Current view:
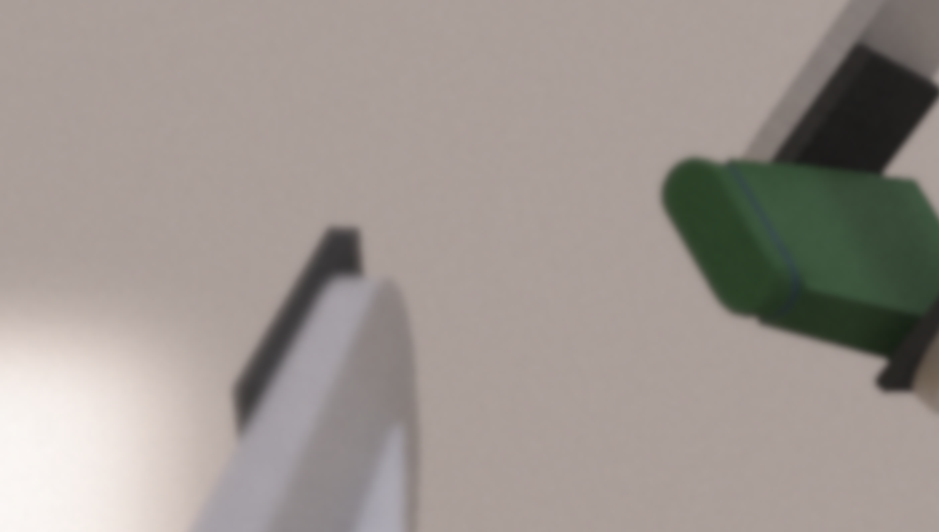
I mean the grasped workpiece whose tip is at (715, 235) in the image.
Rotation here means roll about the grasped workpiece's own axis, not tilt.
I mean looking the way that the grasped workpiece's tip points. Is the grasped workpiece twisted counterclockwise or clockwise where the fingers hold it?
Counterclockwise
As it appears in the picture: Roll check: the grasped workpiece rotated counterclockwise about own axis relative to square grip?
No
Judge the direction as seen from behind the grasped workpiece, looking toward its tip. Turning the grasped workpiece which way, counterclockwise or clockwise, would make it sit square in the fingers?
Clockwise
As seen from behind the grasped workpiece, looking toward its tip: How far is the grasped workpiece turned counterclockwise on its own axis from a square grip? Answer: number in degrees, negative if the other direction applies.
18.0
